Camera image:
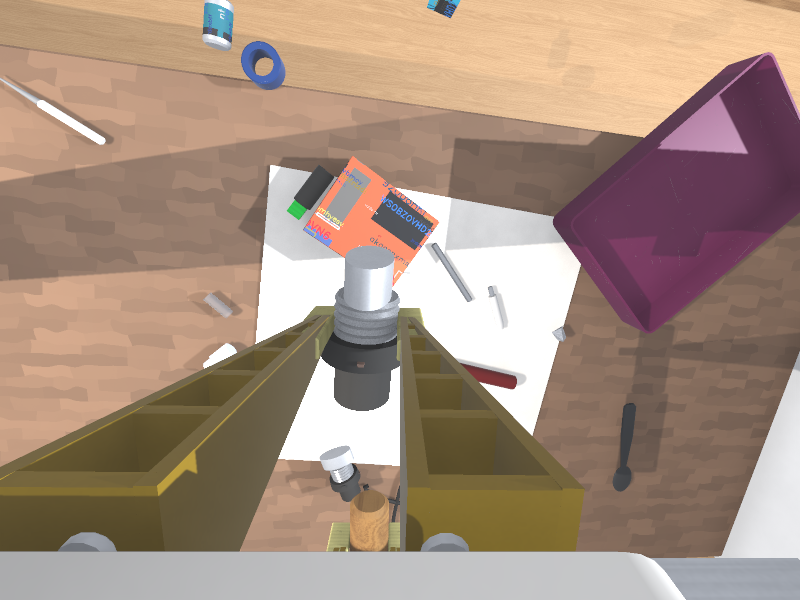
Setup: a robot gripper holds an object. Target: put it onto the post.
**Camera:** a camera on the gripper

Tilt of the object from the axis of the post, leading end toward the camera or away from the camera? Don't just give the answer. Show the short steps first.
If it were straight, the object would be seen about 63° from end-on
It's seen about 56° from end-on
Its rear end leans 63 - 56 = 7° toward the camera, so its leading end points away from the camera
Answer: away

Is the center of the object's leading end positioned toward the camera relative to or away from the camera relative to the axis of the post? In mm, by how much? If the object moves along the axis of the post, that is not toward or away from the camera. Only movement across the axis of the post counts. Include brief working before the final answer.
Leading end at [361, 394], post at [369, 500]
Gap along the axis ≈ 58.5 mm
Pushed straight on, it lands at [360, 513]
Its miss has a component of 11.8 px toward the camera
Scale that way ≈ 1.61 px/mm
Offset = 11.8 / 1.61 = 7.3 mm
Answer: toward, 7.3 mm

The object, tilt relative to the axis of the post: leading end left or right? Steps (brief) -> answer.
Leading end at [361, 394]
50 mm back along its center line: [368, 282]
If it were straight, that would be at [362, 278]
The difference has a component of 6.2 px right
At about 2.59 px/mm, that's 6.2 / 2.59 = 2.4 mm
Its rear end leans asin(2.4 / 50) = 3° that way, so its leading end points left
Answer: left
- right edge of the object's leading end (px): [389, 395]
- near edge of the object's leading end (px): [361, 411]
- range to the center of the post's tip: 21.0 cm
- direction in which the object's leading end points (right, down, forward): [-0.10, 0.94, 0.33]
